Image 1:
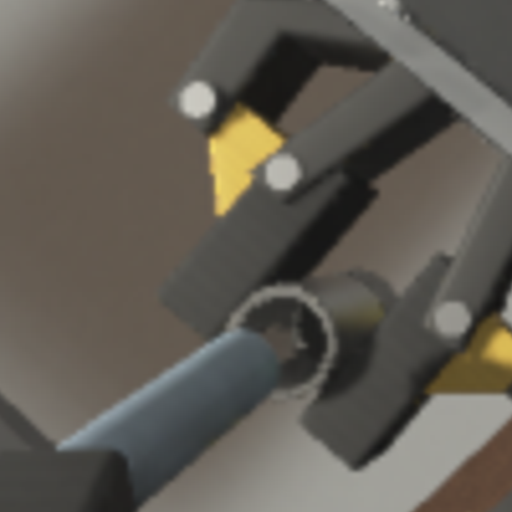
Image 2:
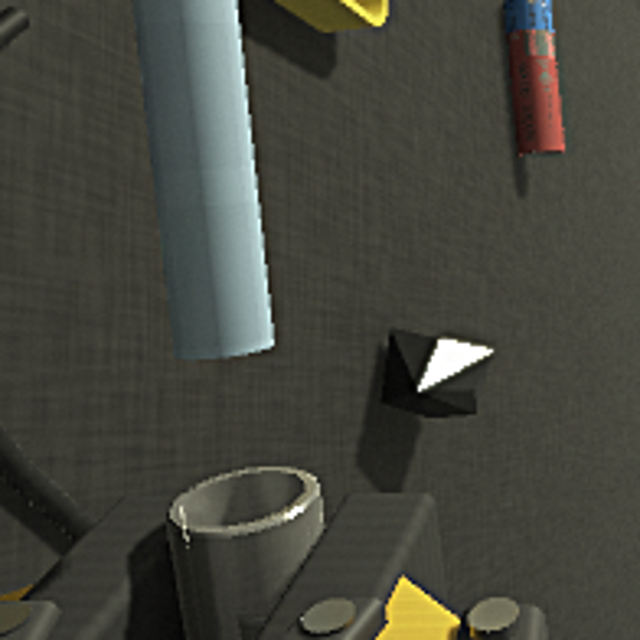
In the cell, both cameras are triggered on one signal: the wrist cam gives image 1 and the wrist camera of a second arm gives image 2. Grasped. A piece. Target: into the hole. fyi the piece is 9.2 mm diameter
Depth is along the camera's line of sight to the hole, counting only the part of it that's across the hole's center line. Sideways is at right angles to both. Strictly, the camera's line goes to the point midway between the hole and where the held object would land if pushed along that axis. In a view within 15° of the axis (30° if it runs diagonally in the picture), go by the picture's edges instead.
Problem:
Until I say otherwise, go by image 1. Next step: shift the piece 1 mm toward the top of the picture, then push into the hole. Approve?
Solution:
No. Swing the piece's back end 7° toward the top of the picture and 6° nearer to the camera, pivoting on its tip. Then make that move, and push it straight in.
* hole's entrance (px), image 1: (281, 343)
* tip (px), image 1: (241, 369)
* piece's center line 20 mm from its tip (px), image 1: (177, 418)
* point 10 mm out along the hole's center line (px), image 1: (259, 351)
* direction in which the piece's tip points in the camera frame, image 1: [0.12, -0.06, 0.99]
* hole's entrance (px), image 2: (244, 497)
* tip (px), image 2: (225, 349)
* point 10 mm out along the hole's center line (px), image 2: (231, 410)
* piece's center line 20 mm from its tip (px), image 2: (202, 155)
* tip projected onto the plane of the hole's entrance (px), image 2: (245, 490)
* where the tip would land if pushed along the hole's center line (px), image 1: (277, 355)
